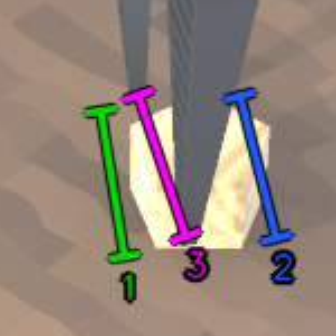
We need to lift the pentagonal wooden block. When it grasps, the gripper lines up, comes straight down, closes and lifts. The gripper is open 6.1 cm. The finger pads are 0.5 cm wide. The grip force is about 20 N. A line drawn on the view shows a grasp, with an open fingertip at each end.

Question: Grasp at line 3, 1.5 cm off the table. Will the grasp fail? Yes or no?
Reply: No
